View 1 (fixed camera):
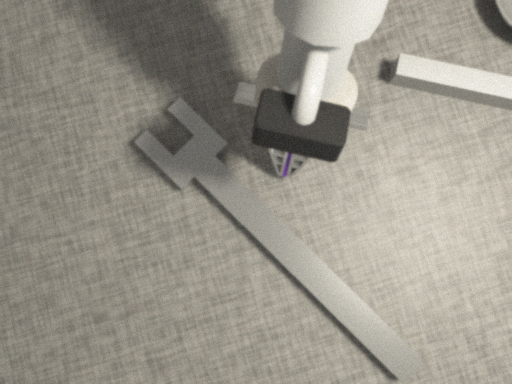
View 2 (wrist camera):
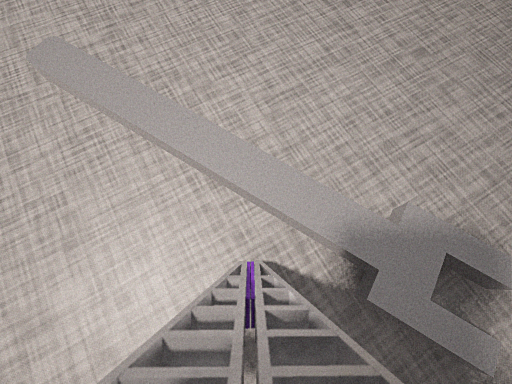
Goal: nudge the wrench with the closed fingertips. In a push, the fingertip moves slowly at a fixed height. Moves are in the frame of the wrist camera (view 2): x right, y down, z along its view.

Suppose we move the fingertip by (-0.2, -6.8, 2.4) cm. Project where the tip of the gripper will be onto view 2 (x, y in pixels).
(247, 141)

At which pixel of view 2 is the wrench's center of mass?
(252, 174)

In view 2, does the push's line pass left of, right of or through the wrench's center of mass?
Through it

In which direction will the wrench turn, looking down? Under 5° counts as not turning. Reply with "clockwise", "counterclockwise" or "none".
none

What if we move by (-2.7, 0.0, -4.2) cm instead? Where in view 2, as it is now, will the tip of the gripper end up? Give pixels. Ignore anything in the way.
(160, 317)

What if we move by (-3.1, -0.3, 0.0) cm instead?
(186, 267)
